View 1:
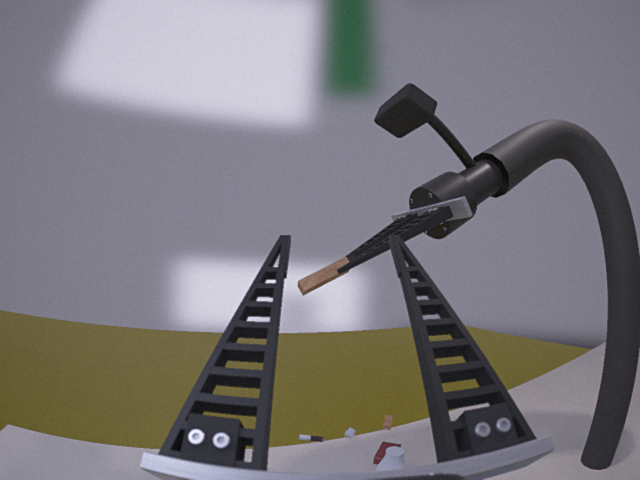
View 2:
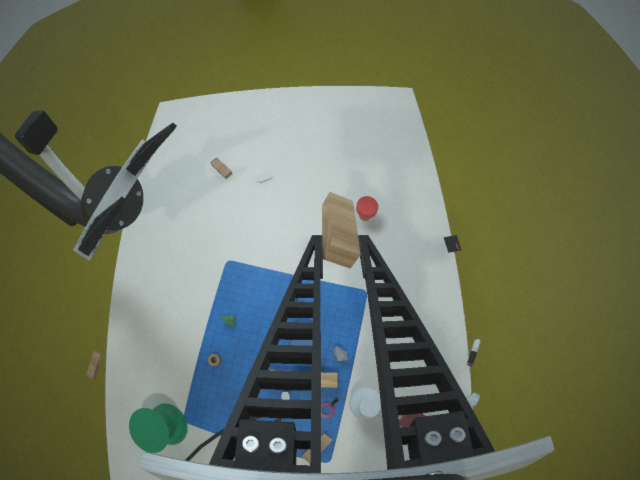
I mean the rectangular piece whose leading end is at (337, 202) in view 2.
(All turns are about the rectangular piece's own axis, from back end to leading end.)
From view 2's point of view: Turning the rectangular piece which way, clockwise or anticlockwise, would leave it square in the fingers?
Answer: Anticlockwise
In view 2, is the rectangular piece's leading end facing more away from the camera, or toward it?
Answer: Away
